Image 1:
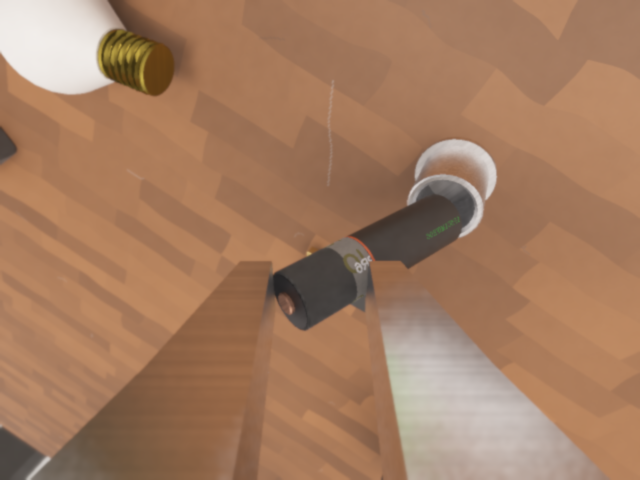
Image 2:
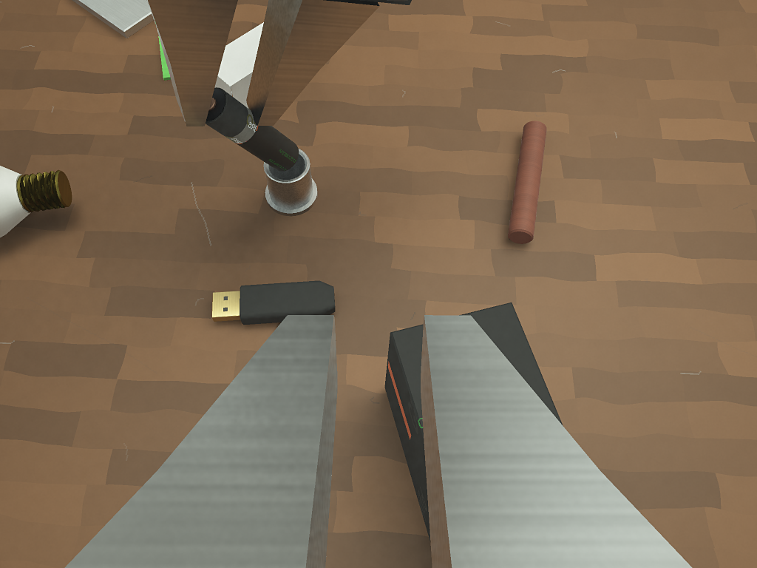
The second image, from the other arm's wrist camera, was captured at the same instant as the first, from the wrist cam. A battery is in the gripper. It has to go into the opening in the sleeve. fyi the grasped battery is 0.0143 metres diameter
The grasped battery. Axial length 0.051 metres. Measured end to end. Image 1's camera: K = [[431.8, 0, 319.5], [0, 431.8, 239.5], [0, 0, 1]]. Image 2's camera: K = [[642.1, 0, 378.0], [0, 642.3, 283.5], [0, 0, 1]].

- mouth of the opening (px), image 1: [443, 209]
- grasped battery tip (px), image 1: [440, 218]
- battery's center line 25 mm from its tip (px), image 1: [373, 255]
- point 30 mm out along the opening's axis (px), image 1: [422, 272]
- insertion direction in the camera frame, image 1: [0.38, -0.54, 0.76]
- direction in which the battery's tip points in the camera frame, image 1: [0.79, -0.38, 0.48]
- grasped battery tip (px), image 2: [285, 156]
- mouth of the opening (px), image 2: [286, 163]
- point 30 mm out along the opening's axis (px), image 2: [279, 117]
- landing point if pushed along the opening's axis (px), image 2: [286, 163]
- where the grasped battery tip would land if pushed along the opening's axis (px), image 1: [443, 209]
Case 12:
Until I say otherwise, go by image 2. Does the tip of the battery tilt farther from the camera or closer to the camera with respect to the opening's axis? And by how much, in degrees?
9° farther
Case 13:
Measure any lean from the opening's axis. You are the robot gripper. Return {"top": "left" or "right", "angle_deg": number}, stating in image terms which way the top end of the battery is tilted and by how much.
{"top": "left", "angle_deg": 29}
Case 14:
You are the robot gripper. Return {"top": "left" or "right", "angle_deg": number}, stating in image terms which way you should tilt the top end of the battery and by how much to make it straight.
{"top": "right", "angle_deg": 29}
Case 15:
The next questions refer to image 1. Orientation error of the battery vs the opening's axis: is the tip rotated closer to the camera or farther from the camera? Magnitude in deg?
6° closer
